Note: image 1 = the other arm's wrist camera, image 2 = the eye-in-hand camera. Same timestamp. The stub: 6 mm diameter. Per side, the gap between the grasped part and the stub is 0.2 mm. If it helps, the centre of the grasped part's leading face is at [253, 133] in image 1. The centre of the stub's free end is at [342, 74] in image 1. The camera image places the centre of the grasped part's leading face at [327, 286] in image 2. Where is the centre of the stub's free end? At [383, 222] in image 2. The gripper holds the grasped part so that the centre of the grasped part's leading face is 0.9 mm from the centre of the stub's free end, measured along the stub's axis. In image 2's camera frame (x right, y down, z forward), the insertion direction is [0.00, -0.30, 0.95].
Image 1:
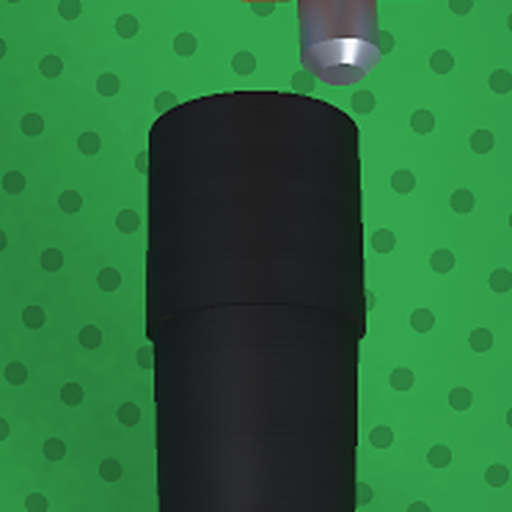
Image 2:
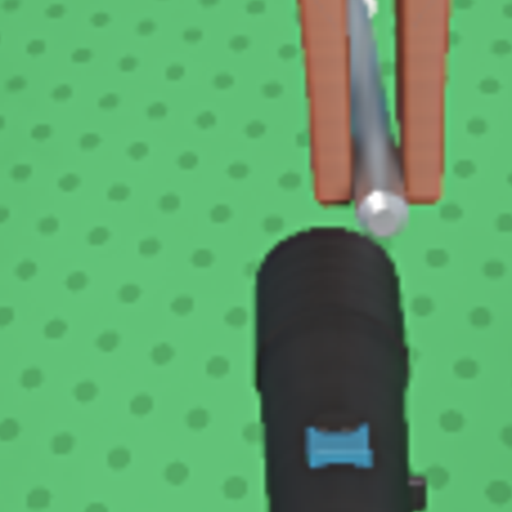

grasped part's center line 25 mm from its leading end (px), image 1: [256, 453]
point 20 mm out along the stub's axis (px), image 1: [357, 335]
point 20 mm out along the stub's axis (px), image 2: [399, 317]
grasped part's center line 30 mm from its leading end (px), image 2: [336, 461]
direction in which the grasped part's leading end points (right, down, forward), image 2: [0.01, -0.36, 0.93]
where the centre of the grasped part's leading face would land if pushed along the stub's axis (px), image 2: [326, 283]
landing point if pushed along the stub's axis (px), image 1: [253, 123]
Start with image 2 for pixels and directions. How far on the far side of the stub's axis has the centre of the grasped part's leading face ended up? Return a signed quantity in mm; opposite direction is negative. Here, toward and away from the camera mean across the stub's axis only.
6.8
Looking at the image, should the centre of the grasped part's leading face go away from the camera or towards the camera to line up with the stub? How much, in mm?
towards, 6.8 mm
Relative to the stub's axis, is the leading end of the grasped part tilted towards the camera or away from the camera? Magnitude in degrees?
towards, 3°
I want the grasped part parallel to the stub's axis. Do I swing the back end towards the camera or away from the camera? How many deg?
towards, 3°
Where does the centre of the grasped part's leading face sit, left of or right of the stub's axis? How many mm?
left, 7.2 mm
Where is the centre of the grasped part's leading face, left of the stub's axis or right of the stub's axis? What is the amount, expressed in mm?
left, 7.2 mm
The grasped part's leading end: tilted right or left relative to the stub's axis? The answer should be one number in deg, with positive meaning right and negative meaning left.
1
